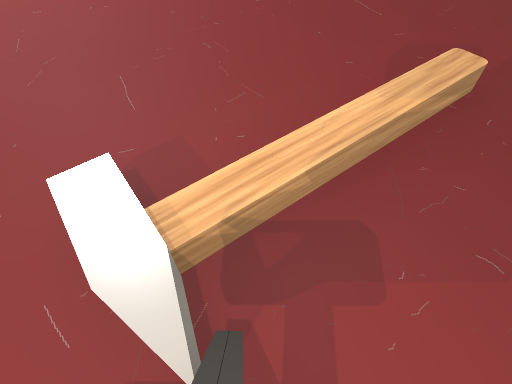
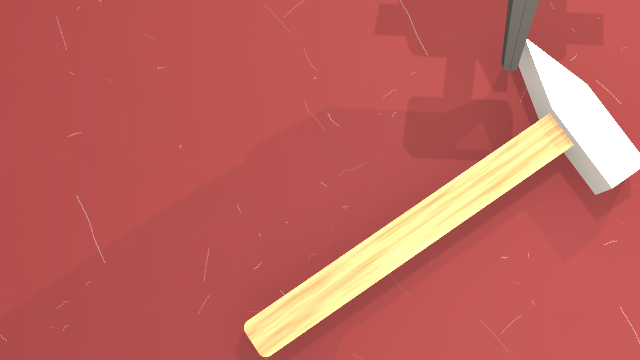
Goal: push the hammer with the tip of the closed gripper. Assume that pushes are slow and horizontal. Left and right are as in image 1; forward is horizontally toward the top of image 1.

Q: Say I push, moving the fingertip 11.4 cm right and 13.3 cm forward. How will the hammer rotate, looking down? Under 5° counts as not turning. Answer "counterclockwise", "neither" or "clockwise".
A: neither

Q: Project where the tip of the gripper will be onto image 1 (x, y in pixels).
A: (439, 91)

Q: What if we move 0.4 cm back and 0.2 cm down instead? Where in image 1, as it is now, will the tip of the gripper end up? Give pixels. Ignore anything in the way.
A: (229, 355)

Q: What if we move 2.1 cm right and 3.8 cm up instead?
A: (312, 292)
